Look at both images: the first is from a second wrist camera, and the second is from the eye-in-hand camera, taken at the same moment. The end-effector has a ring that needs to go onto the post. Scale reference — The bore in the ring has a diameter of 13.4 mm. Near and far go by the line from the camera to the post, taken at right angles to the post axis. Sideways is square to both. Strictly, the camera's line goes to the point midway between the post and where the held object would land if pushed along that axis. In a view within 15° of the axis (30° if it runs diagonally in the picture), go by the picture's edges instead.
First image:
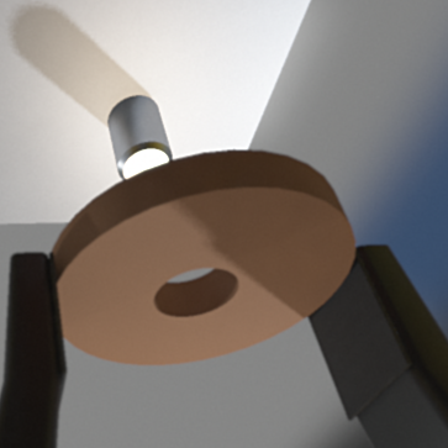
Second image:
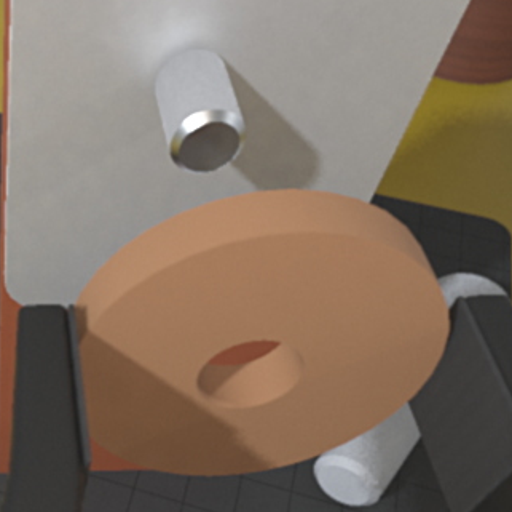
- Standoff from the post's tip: 30.7 mm
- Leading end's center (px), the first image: (185, 257)
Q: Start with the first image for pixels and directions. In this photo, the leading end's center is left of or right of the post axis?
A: Right
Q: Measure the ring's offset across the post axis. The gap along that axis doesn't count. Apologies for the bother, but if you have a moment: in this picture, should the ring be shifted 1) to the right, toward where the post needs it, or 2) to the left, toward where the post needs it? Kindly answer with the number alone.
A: 2
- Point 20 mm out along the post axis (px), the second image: (235, 241)
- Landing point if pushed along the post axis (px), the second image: (198, 183)
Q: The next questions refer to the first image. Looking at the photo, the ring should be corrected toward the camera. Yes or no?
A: No
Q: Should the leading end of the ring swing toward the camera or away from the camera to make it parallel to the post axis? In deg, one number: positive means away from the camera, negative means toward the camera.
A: 3
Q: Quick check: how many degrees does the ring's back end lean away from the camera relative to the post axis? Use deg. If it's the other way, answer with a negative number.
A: 3
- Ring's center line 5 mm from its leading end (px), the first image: (192, 281)
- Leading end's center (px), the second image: (238, 333)
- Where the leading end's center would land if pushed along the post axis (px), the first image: (153, 141)
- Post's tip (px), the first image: (146, 167)
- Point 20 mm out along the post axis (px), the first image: (164, 238)
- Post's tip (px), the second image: (208, 147)
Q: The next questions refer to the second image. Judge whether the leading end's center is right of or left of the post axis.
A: Left
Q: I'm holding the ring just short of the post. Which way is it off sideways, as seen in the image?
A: Left.
